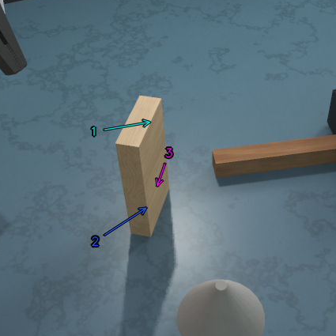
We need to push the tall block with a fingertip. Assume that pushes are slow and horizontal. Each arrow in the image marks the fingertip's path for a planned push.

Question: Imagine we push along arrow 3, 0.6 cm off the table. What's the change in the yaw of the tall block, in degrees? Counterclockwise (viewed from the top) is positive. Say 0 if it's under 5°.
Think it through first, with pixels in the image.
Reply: The push goes from (164, 163) to (157, 185).
In the image, it goes mostly down.
The center of mass is at (145, 168). Projected to the push's height, it's at (150, 206).
The push's line passes through the center of mass.
Pushing down, through the center of mass, slides it with almost no turn.
Answer: 0
